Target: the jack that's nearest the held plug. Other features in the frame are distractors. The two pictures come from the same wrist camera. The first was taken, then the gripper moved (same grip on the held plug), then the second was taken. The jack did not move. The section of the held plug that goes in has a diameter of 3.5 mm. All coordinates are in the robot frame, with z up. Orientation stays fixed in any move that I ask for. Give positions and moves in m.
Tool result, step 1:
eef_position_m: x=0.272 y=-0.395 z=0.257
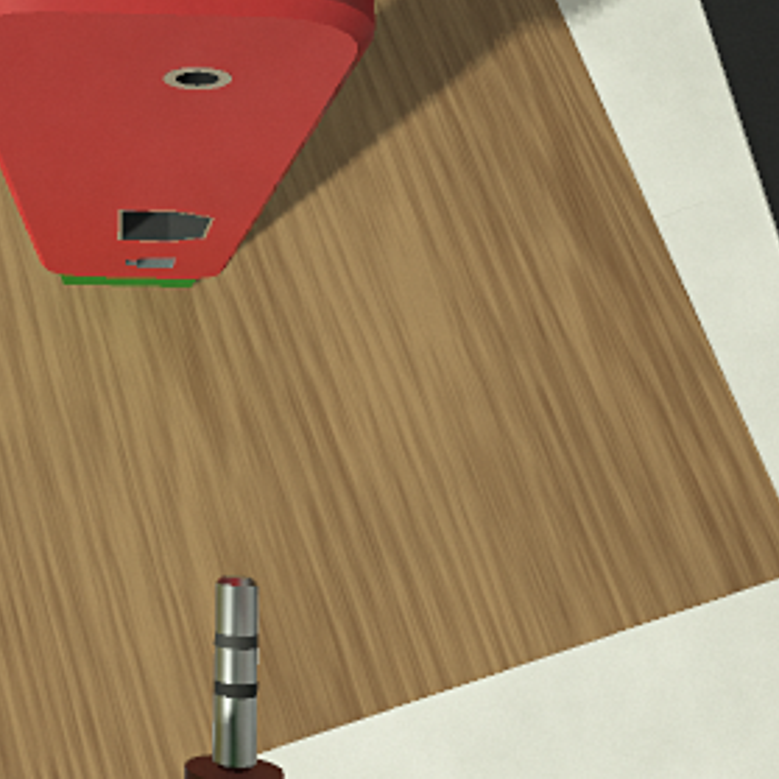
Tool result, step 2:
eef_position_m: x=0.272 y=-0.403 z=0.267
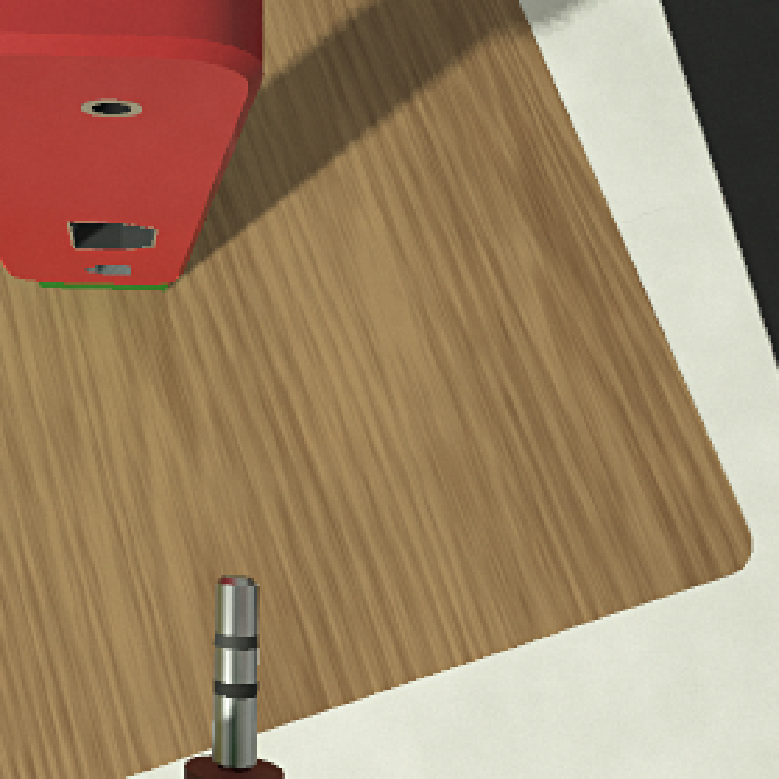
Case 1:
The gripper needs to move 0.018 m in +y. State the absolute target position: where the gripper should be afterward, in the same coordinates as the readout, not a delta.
x=0.272 y=-0.385 z=0.267
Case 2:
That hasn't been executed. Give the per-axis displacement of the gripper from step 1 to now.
x=0.000 y=-0.008 z=0.010
